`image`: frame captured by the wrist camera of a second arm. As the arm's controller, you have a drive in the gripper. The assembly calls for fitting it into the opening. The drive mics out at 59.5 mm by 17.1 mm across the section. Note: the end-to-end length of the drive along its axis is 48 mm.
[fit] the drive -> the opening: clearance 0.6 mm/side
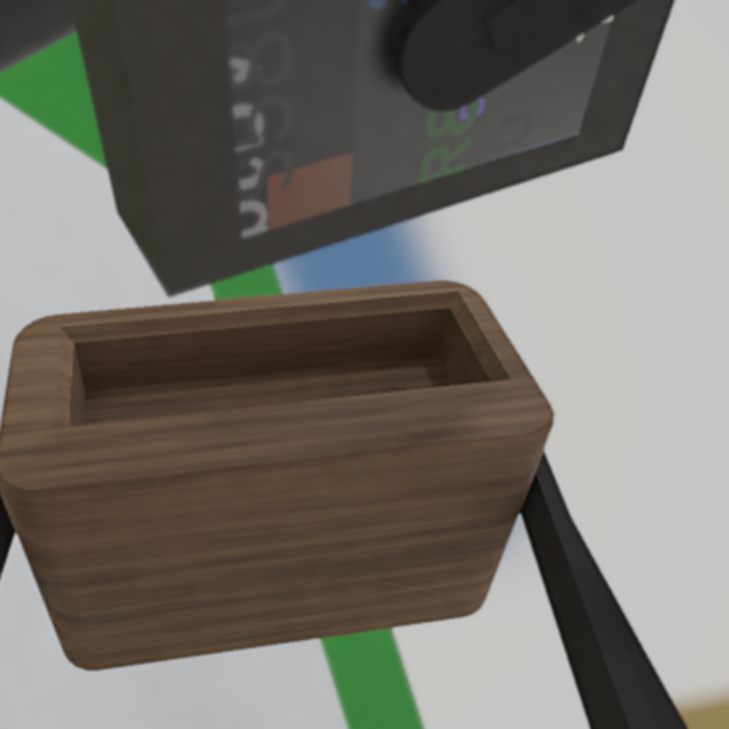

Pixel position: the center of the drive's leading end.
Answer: [377, 185]
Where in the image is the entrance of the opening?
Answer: [276, 352]
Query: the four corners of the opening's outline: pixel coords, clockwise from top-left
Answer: [71, 333], [451, 298], [493, 372], [66, 417]
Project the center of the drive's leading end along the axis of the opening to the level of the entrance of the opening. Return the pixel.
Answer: [357, 365]
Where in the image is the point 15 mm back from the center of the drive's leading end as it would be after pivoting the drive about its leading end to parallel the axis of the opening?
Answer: [392, 53]
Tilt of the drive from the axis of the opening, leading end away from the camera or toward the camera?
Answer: away
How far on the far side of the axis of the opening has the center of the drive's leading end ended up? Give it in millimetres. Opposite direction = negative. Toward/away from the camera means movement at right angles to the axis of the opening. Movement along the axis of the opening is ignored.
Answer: -2.0
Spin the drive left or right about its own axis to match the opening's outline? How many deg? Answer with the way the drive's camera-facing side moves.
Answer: left, 17°
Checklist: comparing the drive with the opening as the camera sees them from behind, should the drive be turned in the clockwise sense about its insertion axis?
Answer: Yes
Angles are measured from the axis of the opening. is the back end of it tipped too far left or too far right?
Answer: left
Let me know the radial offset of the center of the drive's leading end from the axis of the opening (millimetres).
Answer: 12.1 mm
